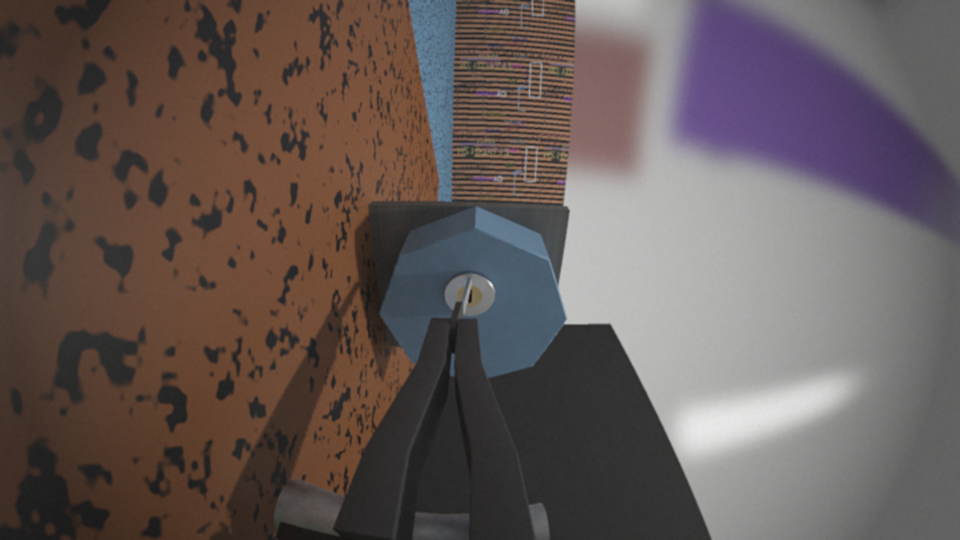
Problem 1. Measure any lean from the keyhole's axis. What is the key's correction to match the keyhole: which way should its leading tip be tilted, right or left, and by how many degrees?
Left, 7 degrees
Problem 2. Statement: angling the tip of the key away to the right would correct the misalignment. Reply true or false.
false
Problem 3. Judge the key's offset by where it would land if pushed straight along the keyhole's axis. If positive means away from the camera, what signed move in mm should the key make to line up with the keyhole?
+9.5 mm
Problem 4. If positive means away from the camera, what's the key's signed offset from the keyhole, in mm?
-9.5 mm
